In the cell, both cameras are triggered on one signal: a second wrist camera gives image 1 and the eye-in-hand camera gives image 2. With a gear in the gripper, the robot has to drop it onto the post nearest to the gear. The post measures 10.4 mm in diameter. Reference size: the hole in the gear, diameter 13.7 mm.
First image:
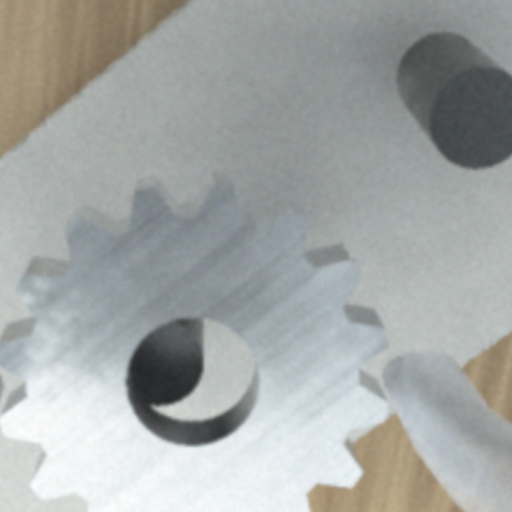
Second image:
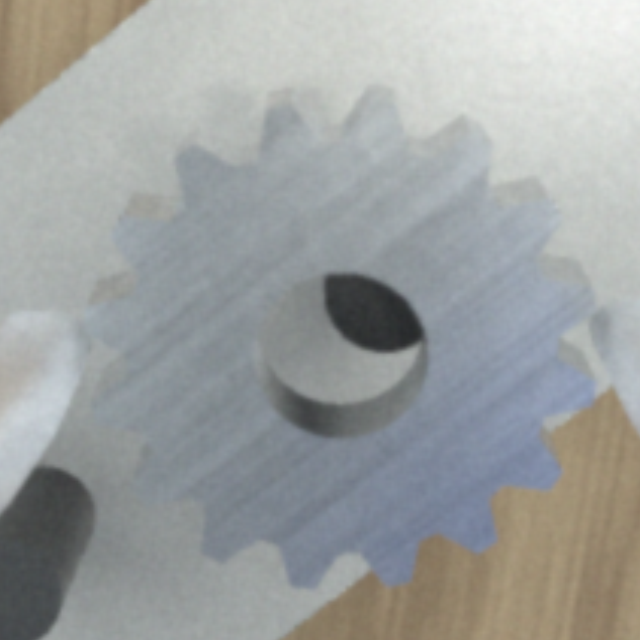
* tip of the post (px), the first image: (157, 363)
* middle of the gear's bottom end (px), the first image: (192, 360)
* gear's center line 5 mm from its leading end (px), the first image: (192, 373)
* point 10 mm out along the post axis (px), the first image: (155, 399)
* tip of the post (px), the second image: (385, 293)
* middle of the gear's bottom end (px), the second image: (340, 326)
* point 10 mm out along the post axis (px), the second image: (390, 314)
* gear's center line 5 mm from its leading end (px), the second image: (341, 343)
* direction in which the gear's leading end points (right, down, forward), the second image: [0.00, -0.31, 0.95]
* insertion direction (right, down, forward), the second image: [-0.01, -0.22, 0.98]
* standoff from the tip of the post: 4.1 mm
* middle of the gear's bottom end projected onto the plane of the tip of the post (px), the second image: (340, 316)
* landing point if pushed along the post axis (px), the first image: (191, 346)
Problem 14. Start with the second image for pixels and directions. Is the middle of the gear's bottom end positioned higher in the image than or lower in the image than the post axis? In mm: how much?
lower, 2.0 mm
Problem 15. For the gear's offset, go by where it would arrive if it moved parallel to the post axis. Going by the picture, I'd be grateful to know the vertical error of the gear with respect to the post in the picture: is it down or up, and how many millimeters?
Down, 2.0 mm
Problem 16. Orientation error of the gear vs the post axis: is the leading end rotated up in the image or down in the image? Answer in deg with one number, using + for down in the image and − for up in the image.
-6
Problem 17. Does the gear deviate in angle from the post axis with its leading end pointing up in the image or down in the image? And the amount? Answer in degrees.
up, 6°
